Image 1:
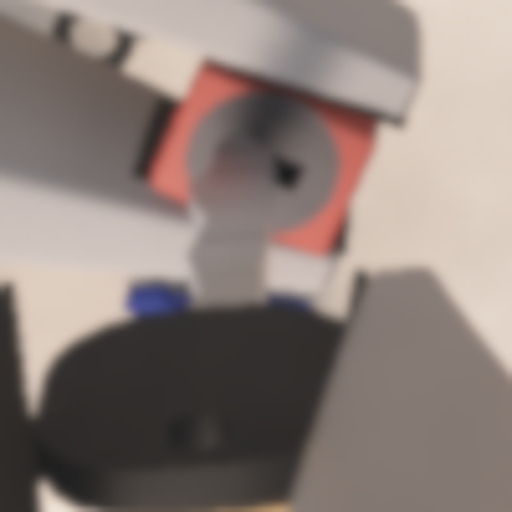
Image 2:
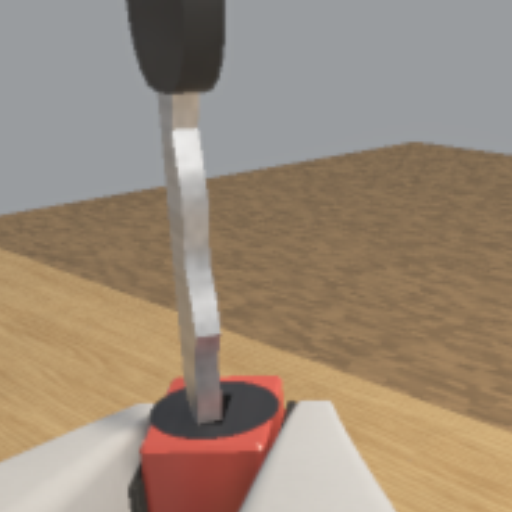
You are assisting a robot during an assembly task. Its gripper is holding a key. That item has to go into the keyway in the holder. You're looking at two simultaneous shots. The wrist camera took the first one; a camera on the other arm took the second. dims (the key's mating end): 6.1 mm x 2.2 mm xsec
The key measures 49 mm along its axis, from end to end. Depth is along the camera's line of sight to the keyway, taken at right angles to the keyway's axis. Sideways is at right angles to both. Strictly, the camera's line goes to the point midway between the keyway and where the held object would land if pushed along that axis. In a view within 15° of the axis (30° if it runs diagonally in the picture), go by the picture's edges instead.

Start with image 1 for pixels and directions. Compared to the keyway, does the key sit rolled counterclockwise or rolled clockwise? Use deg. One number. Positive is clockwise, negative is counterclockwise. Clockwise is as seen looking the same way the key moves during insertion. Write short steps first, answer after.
Across its tip, its midline runs from (222, 150) to (246, 149)
Matched to the keyway, that would run from (223, 146) to (245, 154)
So it's rolled about 26° counterclockwise
Answer: -26
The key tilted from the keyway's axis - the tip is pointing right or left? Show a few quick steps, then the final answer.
Tip at (234, 150)
30 mm back along its center line: (214, 332)
If it were straight, that would be at (173, 315)
The difference has a component of 44.6 px right
At about 15.9 px/mm, that's 44.6 / 15.9 = 2.8 mm
Its back end leans asin(2.8 / 30) = 5° that way, so its tip points left
Answer: Left
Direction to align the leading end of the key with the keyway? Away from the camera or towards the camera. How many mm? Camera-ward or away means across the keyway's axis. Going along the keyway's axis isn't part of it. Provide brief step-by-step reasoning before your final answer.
Image 1: tip at (234, 150), keyway at (262, 164)
Image 2: tip at (206, 418), keyway at (214, 408)
Let g be the gap along the axis, d the offset away from image 1's camera, and s the offset to the right in image 1
s ≈ -2.4 mm
In image 1 it looks -0.4 mm out along the axis: 0.37 g + 0.93 d + 0.02 s = -0.4
In image 2 it looks -0.8 mm out along the axis: 0.9 g - 0.06 d + 0.44 s = -0.8
Solving: g = 0.3 mm, d = -0.5 mm
Answer: 0.5 mm away
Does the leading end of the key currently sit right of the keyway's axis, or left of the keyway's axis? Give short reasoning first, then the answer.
Tip at (234, 150), keyway at (262, 164)
Gap along the axis ≈ 0.3 mm
Pushed straight in, it lands at (235, 149)
Its miss has a component of 31.1 px left
Scale that way ≈ 12.96 px/mm
Offset = 31.1 / 12.96 = 2.4 mm
Answer: Left
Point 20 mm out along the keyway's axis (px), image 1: (228, 268)
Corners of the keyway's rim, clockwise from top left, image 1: (230, 135), (306, 166), (294, 193), (218, 161)
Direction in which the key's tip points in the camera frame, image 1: [-0.11, -0.36, 0.92]
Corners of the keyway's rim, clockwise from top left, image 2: (207, 394), (232, 393), (222, 424), (195, 425)
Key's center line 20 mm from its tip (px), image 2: (188, 203)
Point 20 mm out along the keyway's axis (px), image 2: (192, 203)
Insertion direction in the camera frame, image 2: [0.02, 0.91, 0.41]
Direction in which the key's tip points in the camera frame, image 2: [0.01, 0.95, 0.32]
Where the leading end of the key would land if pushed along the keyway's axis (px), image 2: (207, 421)
